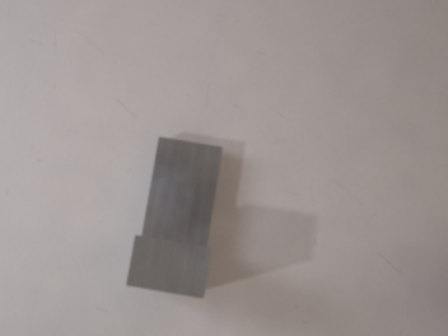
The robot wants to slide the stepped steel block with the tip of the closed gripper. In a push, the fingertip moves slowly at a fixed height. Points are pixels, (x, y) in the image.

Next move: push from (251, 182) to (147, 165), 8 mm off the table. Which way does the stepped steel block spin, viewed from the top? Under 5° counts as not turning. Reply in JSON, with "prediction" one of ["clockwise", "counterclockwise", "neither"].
{"prediction": "counterclockwise"}
